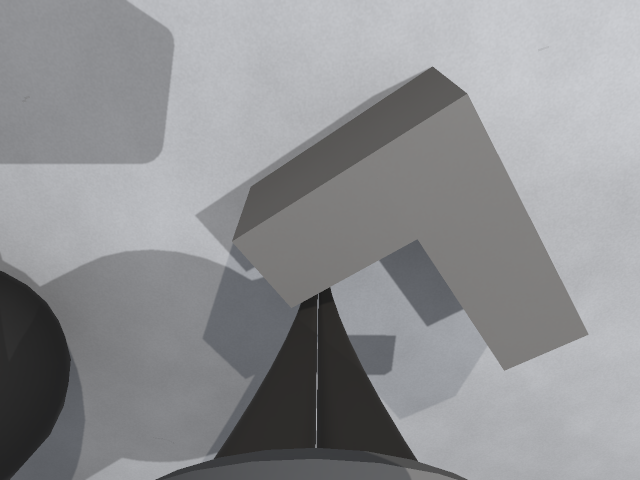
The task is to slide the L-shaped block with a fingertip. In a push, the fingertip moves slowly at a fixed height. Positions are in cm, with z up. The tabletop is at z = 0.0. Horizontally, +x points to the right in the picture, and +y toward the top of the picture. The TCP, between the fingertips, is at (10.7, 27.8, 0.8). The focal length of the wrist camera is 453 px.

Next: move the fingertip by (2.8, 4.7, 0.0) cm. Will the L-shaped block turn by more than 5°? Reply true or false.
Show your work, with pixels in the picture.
The push goes from (318, 292) to (421, 152).
In the picture, it goes mostly up.
The center of mass is at (422, 219). Projected to the push's height, it's at (417, 206).
The push's line passes left of the center of mass.
Pushing up, left of the center of mass, turns it clockwise.
Answer: true
